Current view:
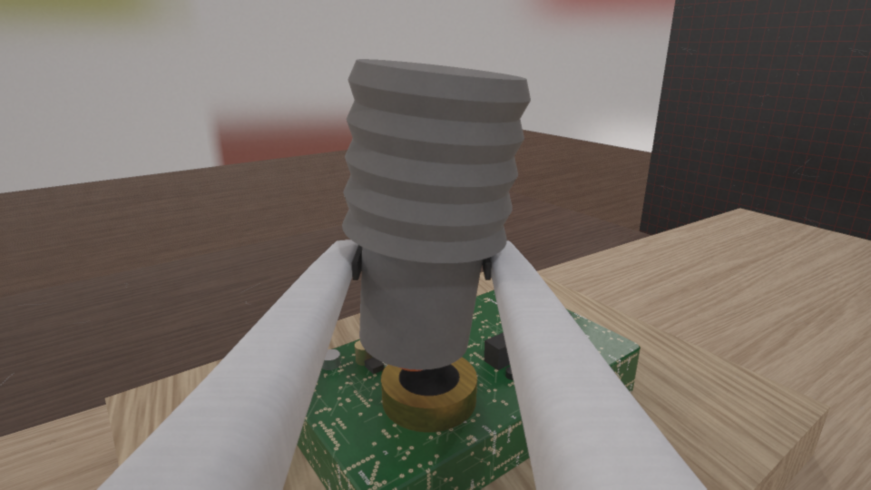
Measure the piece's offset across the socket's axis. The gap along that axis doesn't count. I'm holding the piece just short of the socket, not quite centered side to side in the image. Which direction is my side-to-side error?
Leftward.
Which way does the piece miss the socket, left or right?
left
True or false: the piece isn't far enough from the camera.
True
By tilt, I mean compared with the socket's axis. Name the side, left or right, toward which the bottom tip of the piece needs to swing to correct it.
right
